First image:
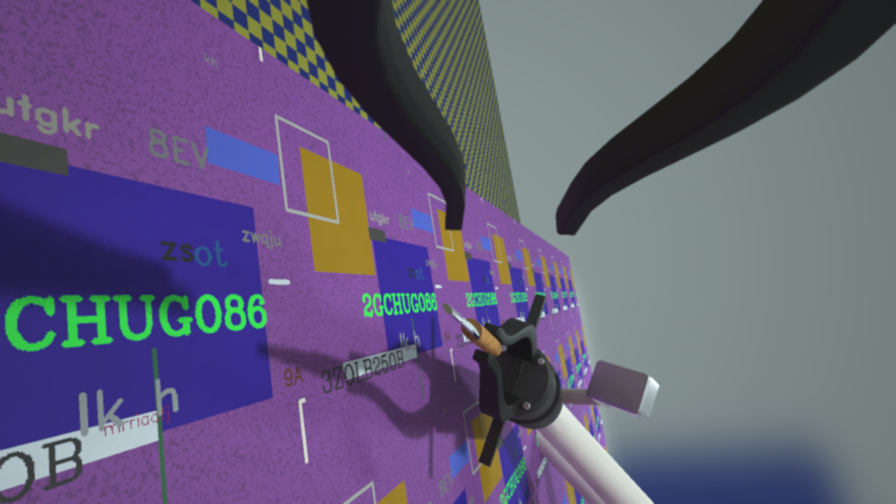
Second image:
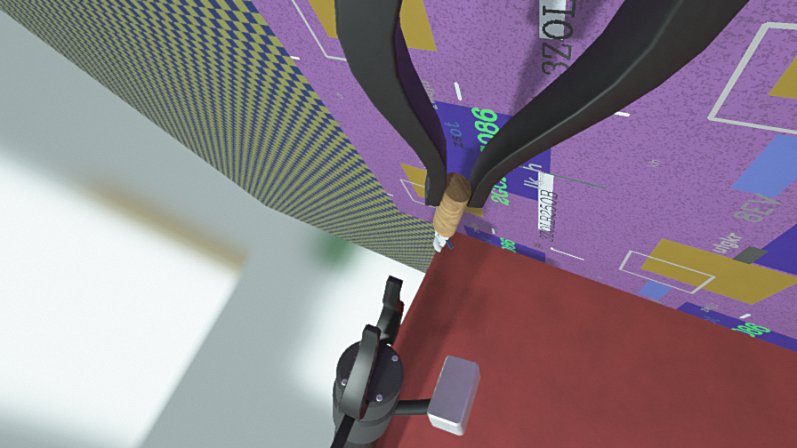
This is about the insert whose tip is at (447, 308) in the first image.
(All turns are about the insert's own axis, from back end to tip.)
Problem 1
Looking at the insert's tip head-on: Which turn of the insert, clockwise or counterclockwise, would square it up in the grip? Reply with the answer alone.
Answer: Counterclockwise
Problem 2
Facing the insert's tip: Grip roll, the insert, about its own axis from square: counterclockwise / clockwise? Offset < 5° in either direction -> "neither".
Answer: Clockwise
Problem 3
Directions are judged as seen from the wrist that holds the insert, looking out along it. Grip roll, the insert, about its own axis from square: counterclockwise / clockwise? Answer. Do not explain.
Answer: Counterclockwise
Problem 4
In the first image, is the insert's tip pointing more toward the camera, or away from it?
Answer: Toward
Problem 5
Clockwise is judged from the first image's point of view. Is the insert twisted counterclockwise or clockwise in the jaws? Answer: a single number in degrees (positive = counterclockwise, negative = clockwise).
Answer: -28.7
